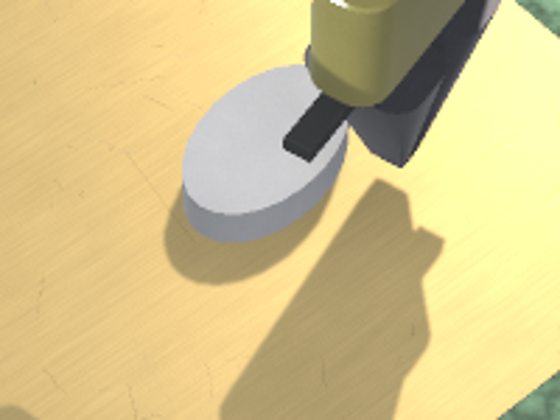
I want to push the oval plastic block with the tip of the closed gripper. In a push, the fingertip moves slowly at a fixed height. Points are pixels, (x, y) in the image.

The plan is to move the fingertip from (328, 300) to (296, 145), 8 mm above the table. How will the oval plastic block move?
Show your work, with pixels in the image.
In the image, it goes mostly up.
The center of mass is at (266, 151).
The push's line passes right of the center of mass.
Pushing up, right of the center of mass, turns it counterclockwise.
Answer: It slides, and turns counterclockwise by about 30° (seen from above).
